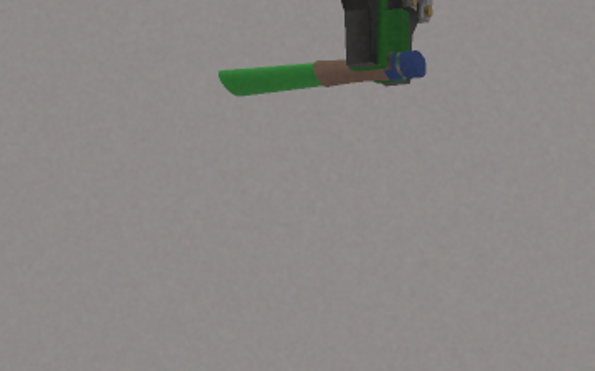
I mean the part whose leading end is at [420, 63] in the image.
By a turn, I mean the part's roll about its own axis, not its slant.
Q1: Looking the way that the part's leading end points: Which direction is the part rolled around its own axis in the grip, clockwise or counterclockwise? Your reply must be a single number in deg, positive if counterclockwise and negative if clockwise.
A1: 12
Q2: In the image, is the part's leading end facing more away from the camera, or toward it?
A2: Toward
